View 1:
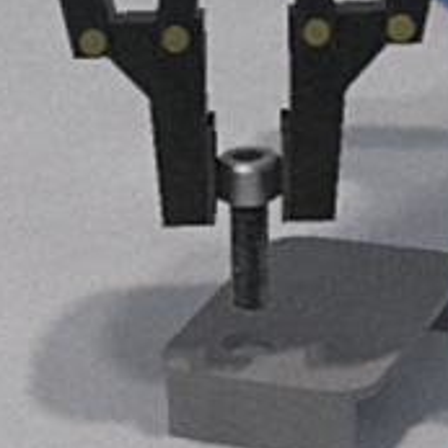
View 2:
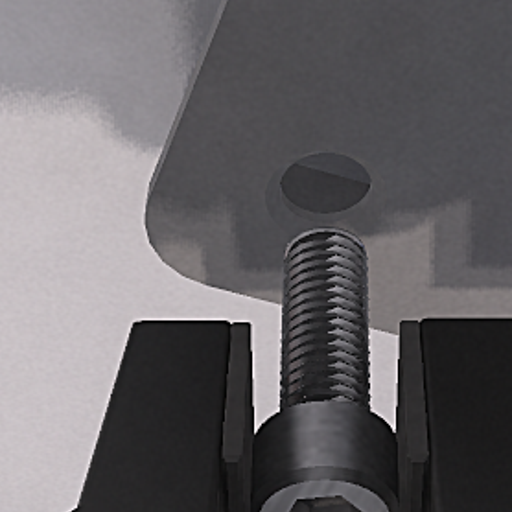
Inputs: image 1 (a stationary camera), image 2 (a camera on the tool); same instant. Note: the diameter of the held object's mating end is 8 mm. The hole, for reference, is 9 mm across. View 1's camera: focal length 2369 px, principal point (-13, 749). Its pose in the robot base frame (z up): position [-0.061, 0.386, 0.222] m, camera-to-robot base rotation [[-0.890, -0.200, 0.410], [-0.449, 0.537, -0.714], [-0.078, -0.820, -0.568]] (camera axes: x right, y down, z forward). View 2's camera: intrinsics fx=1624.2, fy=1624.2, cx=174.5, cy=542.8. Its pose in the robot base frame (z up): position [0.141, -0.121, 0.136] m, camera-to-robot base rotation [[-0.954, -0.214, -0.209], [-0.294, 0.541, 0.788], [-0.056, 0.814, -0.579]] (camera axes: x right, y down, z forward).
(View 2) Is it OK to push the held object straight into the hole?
Yes. It's lined up and straight, so slide it straight in.
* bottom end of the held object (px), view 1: (250, 305)
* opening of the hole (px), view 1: (251, 343)
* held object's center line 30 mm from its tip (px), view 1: (248, 160)
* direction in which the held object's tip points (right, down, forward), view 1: [0.08, 0.82, 0.57]
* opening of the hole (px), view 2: (325, 197)
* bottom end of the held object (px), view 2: (325, 255)
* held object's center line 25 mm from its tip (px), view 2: (324, 464)
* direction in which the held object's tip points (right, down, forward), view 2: [0.06, -0.81, 0.58]
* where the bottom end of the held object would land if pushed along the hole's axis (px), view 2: (325, 195)
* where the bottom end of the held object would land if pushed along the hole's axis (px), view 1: (251, 342)
